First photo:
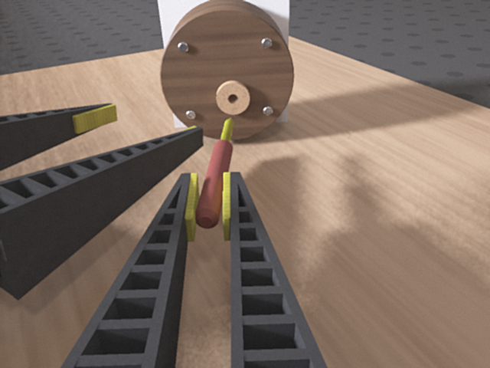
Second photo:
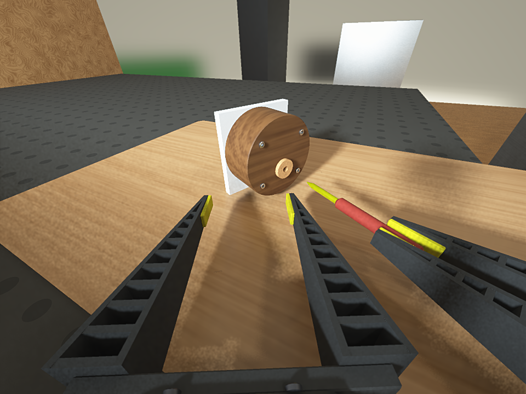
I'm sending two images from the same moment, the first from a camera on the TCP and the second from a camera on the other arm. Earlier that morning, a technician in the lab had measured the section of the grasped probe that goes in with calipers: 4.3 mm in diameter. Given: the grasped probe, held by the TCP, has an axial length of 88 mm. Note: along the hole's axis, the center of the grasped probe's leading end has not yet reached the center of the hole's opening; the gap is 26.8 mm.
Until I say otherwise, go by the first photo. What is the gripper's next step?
Tilt the grasped probe's back end 6° to the right, pivoting on its leading end. Shift the grasped probe 1.3 mm to the right. Then push it straight in.

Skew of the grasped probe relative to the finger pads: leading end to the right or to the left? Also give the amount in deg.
6° right

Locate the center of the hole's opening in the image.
(233, 98)

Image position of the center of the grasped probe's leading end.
(230, 118)

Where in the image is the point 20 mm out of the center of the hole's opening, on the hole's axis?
(233, 113)

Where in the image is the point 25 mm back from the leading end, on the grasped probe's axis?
(225, 140)

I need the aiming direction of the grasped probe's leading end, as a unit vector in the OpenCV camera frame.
[0.07, -0.51, 0.85]

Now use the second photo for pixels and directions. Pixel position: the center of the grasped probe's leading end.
(307, 182)

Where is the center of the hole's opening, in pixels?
(285, 169)

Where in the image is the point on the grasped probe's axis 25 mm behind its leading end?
(330, 197)

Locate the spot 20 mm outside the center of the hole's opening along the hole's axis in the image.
(301, 178)

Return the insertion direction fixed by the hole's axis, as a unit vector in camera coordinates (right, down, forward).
[-0.62, -0.47, 0.63]

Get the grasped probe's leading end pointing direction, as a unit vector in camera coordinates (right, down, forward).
[-0.54, -0.50, 0.68]

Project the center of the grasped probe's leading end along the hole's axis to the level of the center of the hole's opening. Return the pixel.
(284, 169)

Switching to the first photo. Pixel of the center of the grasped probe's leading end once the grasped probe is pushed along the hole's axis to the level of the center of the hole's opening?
(230, 99)
